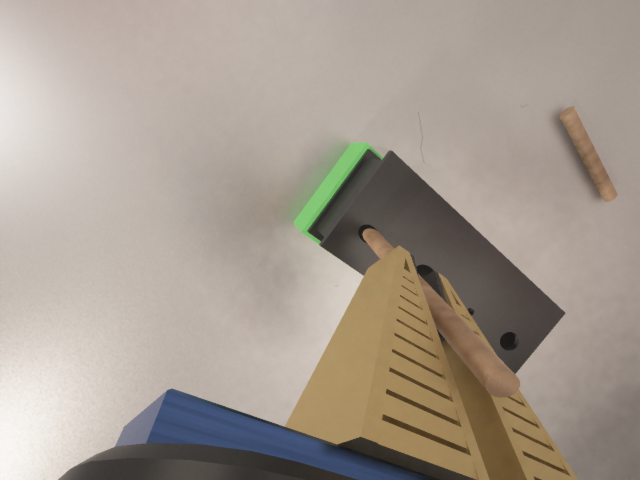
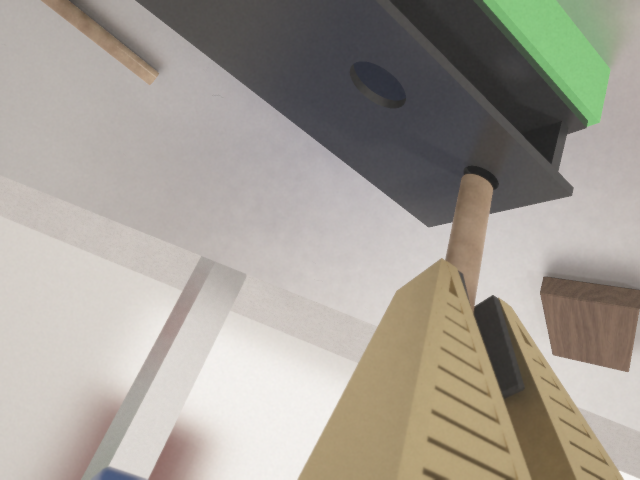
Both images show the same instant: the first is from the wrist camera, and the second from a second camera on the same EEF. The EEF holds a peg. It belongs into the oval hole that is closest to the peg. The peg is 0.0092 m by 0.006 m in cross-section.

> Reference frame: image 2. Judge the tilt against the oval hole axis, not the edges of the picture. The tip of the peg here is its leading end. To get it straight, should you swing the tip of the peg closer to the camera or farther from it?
closer
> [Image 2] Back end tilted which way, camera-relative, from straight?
Toward the camera.
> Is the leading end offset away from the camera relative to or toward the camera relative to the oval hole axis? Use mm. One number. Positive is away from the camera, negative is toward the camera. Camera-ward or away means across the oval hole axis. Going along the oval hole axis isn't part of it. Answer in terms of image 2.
-0.3
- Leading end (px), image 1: (372, 236)
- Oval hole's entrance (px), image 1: (368, 234)
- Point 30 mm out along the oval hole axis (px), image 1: (407, 259)
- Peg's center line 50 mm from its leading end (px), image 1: (436, 309)
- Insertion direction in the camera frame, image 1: [-0.26, -0.28, 0.92]
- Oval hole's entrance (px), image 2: (481, 178)
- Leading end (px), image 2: (477, 185)
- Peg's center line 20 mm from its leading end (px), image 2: (464, 253)
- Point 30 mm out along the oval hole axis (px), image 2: (448, 285)
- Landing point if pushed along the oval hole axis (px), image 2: (479, 177)
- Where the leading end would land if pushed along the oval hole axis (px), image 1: (369, 235)
